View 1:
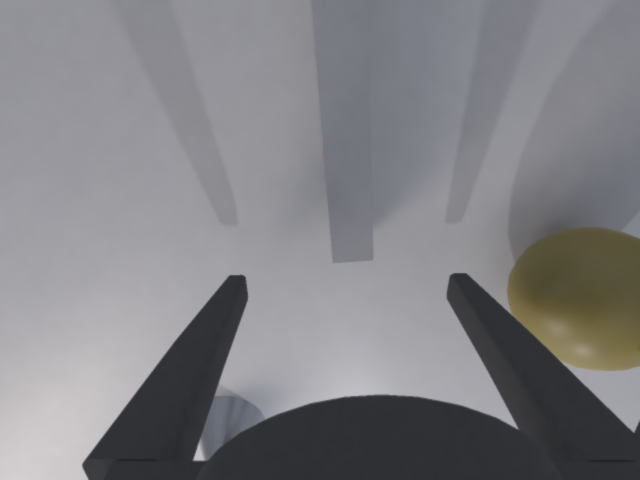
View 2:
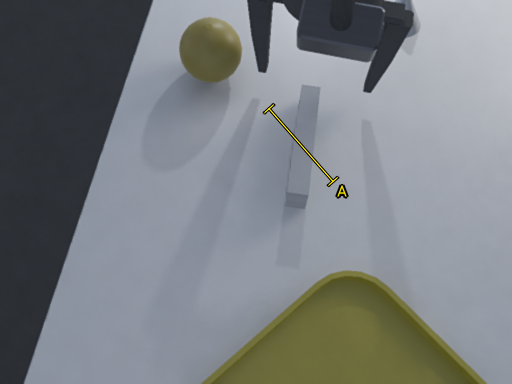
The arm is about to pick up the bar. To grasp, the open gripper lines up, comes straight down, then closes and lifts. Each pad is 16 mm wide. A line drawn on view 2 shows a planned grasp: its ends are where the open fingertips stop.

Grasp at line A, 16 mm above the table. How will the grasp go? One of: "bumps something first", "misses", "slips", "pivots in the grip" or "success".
success
